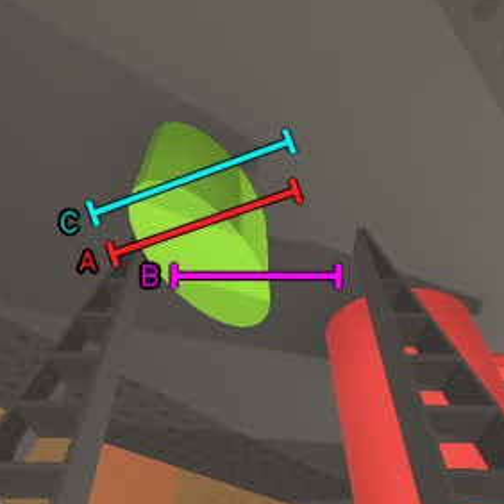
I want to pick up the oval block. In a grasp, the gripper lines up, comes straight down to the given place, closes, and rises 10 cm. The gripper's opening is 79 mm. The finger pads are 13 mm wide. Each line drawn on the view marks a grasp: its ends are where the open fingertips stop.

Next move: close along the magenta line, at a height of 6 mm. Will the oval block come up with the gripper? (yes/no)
no
